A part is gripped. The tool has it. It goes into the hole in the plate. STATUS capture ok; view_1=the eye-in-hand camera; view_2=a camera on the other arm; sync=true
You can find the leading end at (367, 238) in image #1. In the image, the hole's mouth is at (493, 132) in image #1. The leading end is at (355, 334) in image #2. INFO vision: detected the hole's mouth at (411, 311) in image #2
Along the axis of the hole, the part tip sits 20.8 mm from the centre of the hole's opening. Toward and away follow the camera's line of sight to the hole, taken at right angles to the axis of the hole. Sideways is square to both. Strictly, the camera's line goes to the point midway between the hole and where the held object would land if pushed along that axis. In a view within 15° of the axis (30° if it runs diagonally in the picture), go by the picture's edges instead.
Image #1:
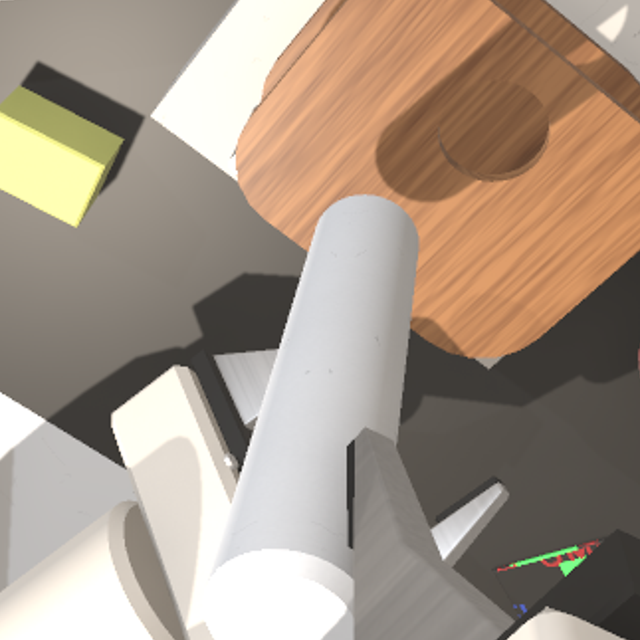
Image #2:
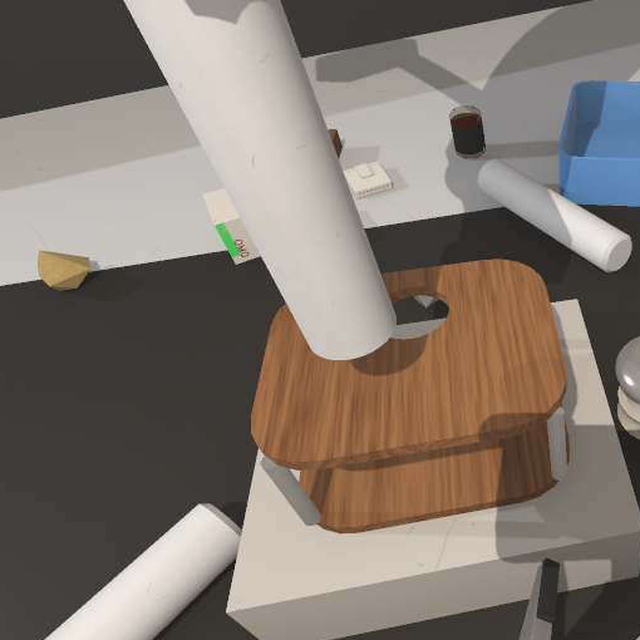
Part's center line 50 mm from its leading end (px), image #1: (340, 368)
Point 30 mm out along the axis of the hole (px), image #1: (496, 193)
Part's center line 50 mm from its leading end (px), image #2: (274, 152)
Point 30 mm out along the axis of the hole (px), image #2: (387, 233)
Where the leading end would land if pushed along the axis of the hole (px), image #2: (376, 385)
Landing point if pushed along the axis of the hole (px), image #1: (374, 194)

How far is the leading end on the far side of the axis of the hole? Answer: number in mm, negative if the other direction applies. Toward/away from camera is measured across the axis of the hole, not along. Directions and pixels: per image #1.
17.1

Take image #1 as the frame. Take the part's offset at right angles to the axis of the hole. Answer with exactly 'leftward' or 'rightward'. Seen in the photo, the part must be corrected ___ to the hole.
rightward

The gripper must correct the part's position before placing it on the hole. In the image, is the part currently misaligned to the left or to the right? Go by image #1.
To the left

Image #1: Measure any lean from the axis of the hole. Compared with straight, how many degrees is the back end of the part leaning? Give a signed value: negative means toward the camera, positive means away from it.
-2°
